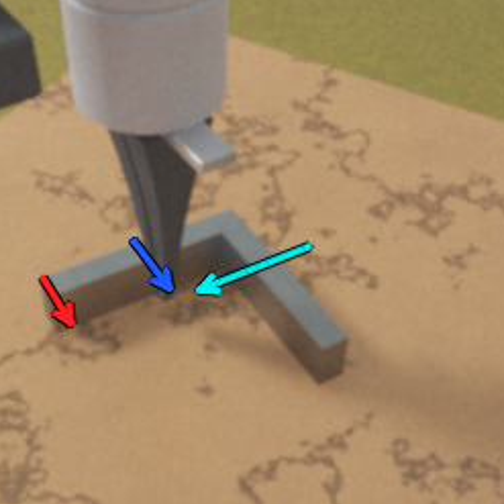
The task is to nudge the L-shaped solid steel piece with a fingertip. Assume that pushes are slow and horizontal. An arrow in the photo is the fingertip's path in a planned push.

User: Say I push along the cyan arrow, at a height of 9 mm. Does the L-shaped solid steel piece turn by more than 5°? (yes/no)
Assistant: no
